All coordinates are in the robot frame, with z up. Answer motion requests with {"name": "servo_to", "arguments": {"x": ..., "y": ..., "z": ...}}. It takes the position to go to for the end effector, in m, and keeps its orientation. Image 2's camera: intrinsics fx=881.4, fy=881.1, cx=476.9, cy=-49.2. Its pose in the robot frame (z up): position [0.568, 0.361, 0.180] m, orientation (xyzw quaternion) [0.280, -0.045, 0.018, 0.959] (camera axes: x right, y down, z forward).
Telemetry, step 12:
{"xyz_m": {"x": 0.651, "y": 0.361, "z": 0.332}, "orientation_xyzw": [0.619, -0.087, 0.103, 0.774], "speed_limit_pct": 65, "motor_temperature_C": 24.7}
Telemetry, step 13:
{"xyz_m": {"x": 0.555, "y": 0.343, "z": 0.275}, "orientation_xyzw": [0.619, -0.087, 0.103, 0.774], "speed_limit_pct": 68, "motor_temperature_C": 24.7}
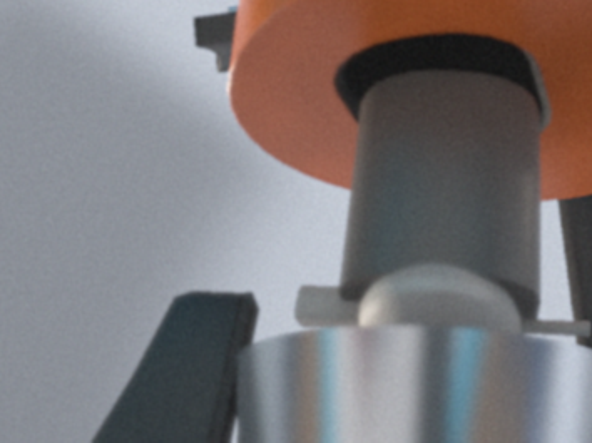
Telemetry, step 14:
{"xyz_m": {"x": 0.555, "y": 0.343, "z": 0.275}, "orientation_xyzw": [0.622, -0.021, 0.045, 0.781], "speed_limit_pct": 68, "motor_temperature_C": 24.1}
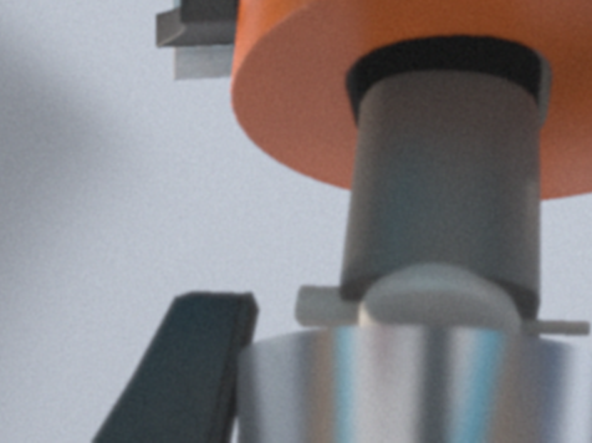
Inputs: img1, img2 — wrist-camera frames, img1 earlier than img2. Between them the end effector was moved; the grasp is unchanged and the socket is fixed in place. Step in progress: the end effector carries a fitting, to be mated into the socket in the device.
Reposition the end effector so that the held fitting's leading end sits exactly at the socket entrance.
{"name": "servo_to", "arguments": {"x": 0.555, "y": 0.341, "z": 0.273}}
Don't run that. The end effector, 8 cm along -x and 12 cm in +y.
{"name": "servo_to", "arguments": {"x": 0.475, "y": 0.463, "z": 0.275}}
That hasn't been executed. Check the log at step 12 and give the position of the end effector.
{"x": 0.651, "y": 0.361, "z": 0.332}
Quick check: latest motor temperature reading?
24.1 C
